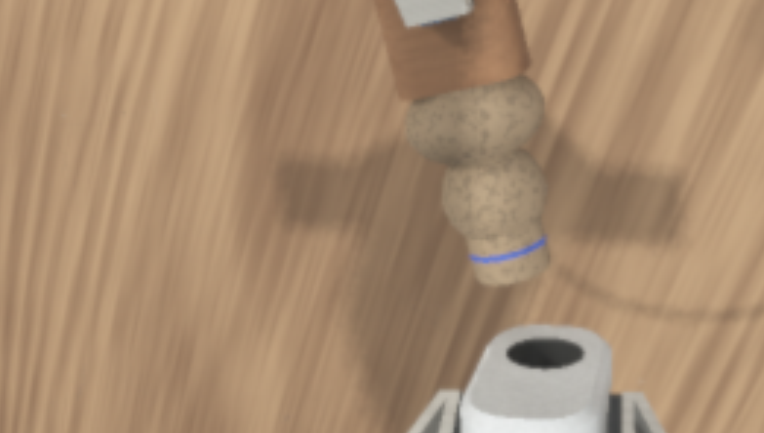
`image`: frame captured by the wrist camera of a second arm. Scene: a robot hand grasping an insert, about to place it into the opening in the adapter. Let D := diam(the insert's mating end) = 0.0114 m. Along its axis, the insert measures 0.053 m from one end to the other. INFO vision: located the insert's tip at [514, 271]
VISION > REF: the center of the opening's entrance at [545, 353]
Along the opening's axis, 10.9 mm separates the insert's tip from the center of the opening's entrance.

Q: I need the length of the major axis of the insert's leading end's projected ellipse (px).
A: 73 px

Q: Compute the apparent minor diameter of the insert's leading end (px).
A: 23 px

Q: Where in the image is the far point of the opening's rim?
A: [544, 337]

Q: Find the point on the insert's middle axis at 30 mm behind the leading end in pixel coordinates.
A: [464, 74]

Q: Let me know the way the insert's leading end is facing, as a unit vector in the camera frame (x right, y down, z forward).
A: [0.21, 0.92, 0.33]

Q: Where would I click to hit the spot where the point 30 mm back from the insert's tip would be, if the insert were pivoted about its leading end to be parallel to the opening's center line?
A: [513, 69]

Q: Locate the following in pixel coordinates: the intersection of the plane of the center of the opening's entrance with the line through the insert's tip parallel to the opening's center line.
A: [515, 339]

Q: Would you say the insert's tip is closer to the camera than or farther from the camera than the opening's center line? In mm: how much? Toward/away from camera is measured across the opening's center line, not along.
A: farther, 5.1 mm

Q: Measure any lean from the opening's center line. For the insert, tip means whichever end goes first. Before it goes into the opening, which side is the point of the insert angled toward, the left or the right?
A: It's angled toward the right.

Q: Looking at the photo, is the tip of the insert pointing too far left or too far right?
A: It's pointing too far right.
